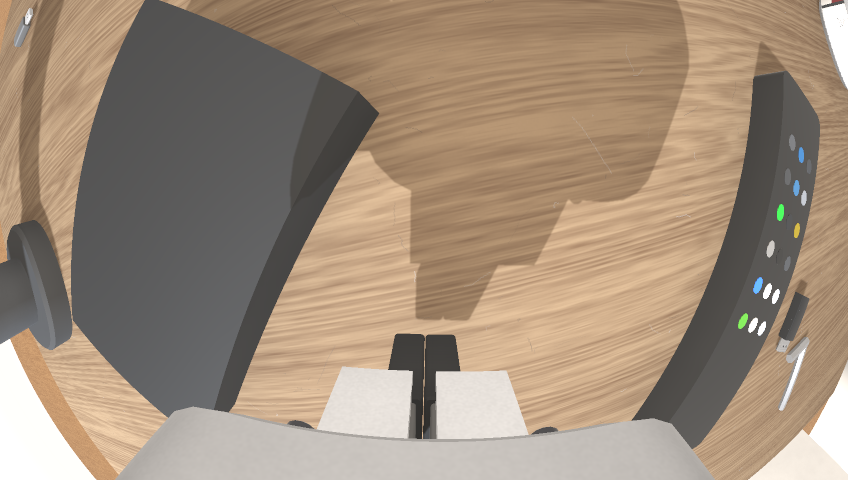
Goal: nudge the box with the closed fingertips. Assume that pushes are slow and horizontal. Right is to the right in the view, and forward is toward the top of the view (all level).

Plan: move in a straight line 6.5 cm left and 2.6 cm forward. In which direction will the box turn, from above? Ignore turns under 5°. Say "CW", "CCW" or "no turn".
no turn

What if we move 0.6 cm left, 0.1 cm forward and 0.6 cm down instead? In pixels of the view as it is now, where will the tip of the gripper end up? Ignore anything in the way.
(406, 343)
